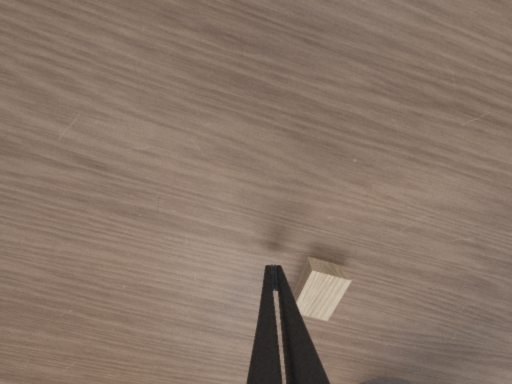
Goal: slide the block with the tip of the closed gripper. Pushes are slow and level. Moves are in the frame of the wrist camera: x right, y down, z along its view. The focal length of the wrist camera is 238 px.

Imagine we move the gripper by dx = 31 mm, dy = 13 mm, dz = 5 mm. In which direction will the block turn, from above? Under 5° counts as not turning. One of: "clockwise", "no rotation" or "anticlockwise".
clockwise

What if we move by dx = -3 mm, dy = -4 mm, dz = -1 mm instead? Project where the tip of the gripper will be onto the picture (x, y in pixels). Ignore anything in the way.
(268, 261)
